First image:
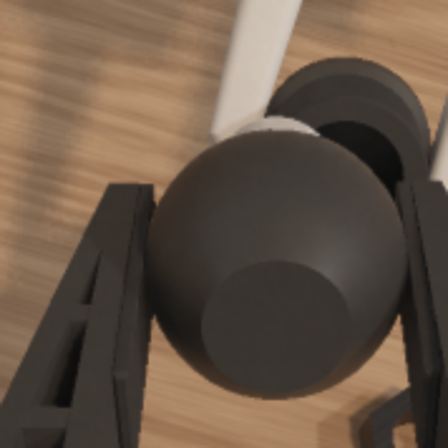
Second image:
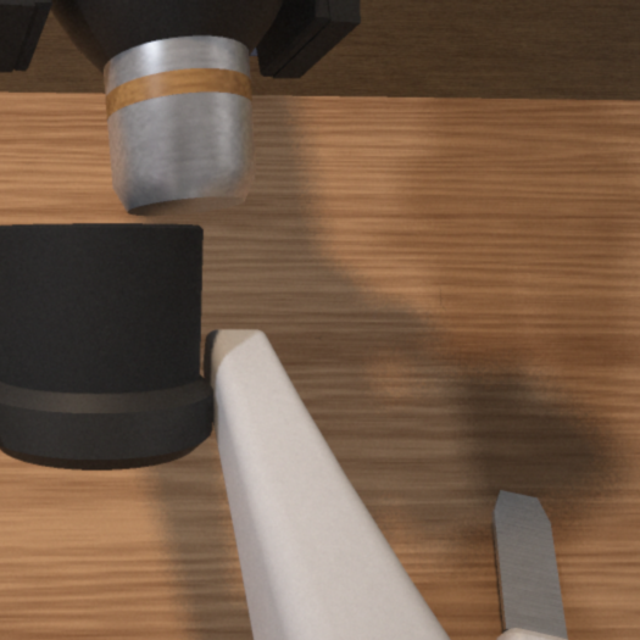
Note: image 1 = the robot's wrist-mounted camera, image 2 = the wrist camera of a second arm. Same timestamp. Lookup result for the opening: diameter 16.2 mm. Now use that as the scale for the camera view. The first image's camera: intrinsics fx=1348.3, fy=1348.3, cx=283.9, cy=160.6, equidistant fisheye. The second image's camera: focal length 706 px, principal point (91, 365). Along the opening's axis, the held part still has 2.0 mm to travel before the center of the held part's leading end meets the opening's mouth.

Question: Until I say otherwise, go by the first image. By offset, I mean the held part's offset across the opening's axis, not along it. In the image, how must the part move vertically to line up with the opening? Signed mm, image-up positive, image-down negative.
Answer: -2 mm
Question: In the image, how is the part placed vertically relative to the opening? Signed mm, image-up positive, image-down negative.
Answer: +2 mm
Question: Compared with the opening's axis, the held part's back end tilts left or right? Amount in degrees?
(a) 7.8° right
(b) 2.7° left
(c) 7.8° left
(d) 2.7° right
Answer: d
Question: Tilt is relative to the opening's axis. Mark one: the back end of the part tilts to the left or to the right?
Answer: right
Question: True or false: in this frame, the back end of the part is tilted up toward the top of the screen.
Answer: False
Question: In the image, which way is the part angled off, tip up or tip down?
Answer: Tip up
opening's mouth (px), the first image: (345, 178)
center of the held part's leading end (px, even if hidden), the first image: (275, 164)
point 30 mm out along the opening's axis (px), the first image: (346, 246)
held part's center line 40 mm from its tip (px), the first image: (276, 298)
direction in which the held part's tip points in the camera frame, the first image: [-0.01, -0.35, 0.94]
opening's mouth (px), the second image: (96, 226)
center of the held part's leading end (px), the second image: (185, 207)
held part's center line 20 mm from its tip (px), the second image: (172, 18)
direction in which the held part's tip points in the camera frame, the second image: [0.08, 0.99, 0.08]
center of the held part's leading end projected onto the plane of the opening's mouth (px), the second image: (184, 226)
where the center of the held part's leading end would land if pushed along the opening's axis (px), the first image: (276, 161)
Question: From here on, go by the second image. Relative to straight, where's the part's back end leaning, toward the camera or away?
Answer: It's leaning away from the camera.
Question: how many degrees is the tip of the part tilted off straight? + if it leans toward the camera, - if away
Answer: +5.0°
